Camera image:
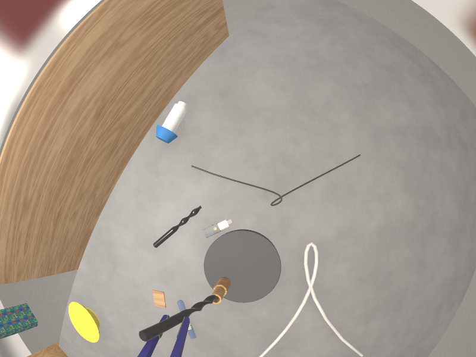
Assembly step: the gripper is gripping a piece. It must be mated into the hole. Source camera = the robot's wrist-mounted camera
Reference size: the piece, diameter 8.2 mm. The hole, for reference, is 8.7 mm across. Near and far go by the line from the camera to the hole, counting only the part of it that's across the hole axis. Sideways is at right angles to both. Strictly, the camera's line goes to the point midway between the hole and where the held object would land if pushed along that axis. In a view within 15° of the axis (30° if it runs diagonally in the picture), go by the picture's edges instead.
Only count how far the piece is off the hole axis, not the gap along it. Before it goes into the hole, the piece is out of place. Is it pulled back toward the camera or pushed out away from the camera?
Pulled back
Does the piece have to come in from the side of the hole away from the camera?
No
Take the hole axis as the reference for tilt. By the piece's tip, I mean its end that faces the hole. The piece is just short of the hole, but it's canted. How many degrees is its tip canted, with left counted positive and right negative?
-16°
